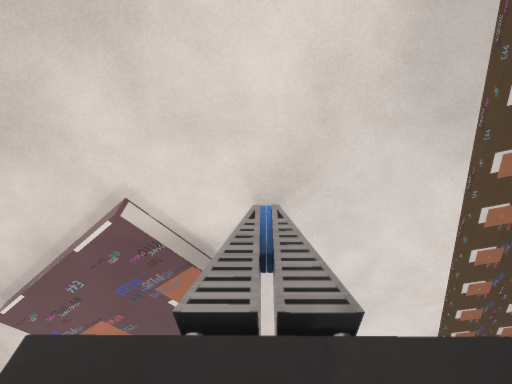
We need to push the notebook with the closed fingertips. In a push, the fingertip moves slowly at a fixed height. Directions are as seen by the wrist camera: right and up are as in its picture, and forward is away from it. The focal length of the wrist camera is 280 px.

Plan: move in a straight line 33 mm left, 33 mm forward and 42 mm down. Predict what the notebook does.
It slides, and turns clockwise by about 10° (seen from above).

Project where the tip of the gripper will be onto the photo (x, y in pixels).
(203, 288)

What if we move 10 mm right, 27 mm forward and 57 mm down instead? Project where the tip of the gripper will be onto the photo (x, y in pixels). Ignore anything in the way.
(282, 320)
